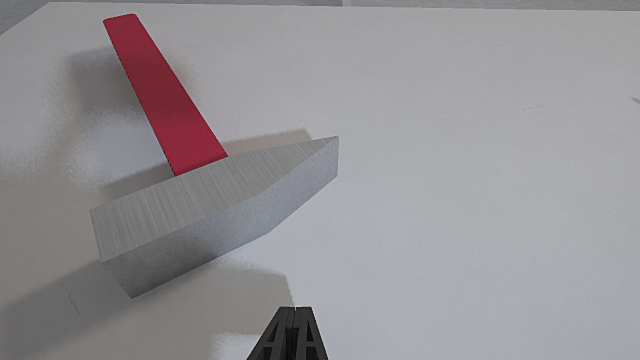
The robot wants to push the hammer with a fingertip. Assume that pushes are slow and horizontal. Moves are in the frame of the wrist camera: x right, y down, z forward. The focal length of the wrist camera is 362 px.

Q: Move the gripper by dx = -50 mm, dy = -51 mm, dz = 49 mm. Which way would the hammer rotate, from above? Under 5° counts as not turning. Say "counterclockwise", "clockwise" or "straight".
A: straight

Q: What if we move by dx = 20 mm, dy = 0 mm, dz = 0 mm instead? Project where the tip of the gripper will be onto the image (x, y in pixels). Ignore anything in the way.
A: (346, 327)

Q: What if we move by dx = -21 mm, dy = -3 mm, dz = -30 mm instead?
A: (221, 356)
